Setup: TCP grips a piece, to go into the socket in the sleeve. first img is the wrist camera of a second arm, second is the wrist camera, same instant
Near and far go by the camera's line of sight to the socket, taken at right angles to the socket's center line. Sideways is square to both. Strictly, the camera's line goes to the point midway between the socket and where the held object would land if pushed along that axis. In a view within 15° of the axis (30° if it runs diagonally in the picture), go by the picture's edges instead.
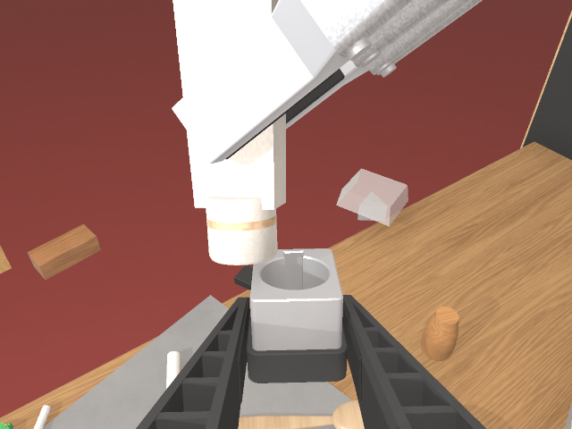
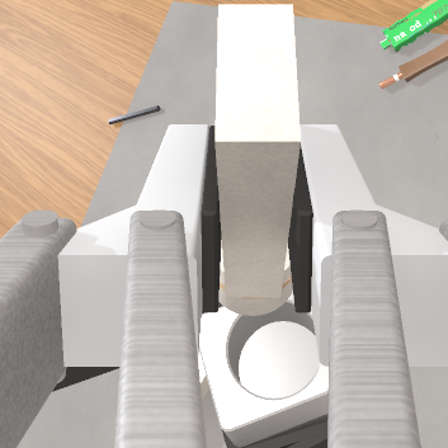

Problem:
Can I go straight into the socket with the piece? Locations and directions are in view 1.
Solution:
Not yet. Swing the piece's rear end 10° to the near side, pivoting on its tip. Turn it 17° counterclockwise, as seen from its rear end. Shift the piece 13.6 mm right and 1.0 mm to the near side. Then guide it straight in.

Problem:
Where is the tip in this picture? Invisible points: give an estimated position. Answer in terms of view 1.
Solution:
(243, 255)

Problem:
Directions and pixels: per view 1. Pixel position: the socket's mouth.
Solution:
(294, 271)

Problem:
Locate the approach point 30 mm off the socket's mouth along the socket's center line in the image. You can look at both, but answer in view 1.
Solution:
(293, 164)

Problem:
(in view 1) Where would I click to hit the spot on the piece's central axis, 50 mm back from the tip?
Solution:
(233, 60)

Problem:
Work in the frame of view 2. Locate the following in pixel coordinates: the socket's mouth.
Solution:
(274, 347)

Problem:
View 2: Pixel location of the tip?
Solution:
(251, 273)

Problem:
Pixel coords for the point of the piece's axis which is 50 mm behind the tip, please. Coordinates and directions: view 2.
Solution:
(255, 136)

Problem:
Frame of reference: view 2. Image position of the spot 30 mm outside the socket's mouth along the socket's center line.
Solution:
(251, 294)

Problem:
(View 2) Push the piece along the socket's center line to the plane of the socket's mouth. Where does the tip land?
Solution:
(255, 282)

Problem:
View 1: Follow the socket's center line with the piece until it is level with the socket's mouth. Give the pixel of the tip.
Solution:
(244, 271)

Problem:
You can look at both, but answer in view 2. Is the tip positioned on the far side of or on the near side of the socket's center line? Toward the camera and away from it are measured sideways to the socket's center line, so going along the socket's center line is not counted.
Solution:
far side

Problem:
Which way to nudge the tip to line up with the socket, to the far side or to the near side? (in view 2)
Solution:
near side

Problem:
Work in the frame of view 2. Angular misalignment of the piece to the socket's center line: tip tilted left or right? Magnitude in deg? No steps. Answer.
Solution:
left, 10°
